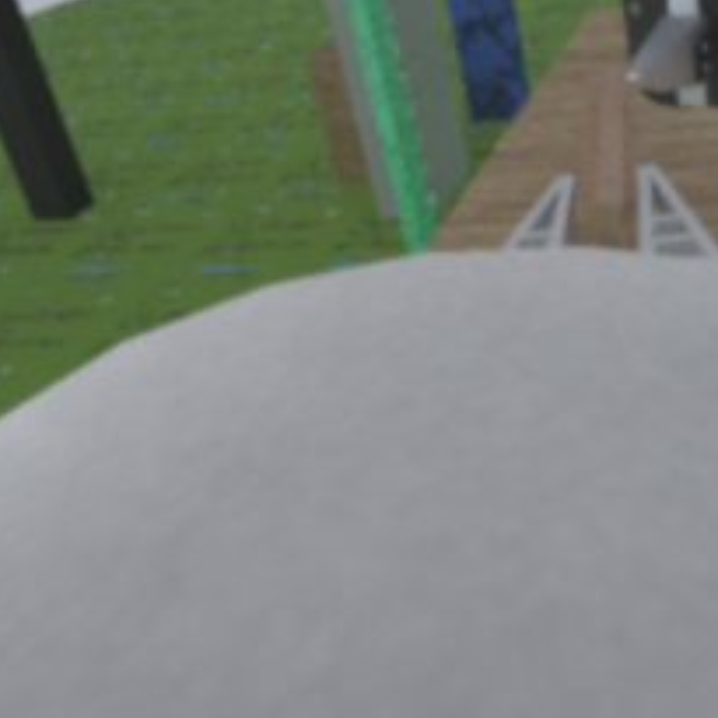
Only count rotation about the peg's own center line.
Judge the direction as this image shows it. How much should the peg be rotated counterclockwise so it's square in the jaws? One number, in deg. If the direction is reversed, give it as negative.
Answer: +13
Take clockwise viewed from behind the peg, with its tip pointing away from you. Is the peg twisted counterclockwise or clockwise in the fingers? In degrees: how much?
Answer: 13° clockwise
